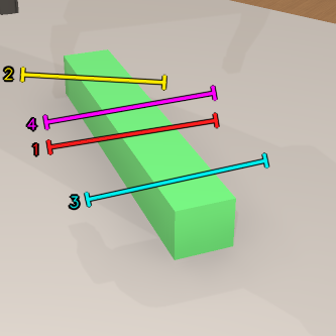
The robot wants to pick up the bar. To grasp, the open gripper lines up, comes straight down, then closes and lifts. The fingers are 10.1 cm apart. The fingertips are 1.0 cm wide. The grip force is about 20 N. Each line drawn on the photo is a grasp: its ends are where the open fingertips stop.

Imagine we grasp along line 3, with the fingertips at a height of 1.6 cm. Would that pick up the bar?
Yes.
